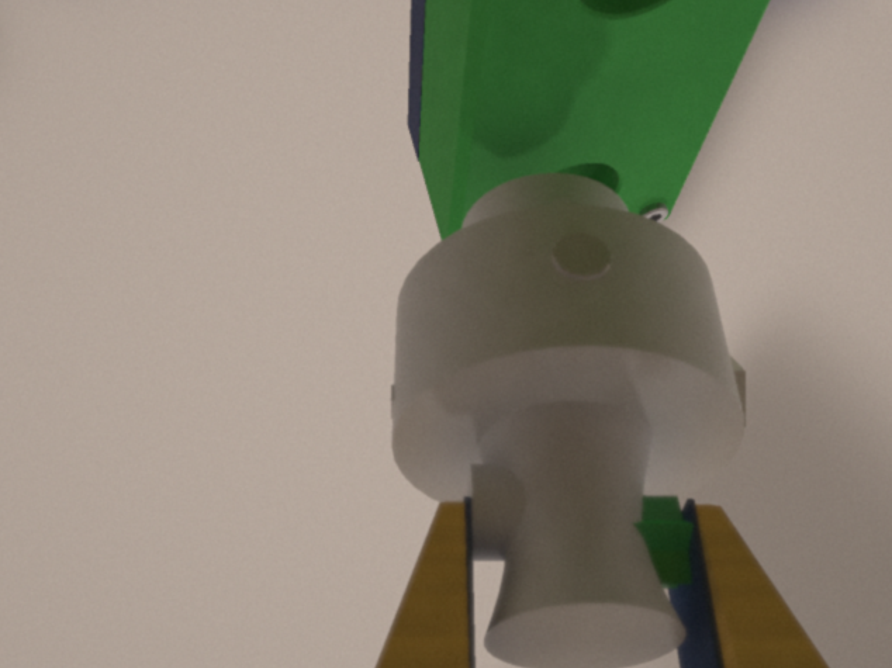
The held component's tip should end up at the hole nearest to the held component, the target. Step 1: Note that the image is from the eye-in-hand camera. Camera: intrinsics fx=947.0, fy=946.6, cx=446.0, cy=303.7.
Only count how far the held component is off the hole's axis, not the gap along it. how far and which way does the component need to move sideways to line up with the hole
5 mm right
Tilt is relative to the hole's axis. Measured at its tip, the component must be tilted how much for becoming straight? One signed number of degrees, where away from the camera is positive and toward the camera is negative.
-14°
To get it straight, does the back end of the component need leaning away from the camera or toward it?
Away from the camera
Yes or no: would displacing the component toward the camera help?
No
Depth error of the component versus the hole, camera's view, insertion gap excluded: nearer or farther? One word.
nearer
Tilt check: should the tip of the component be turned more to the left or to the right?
left
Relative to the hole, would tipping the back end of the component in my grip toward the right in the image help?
Yes
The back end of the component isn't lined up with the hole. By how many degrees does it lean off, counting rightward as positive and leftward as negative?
-10°
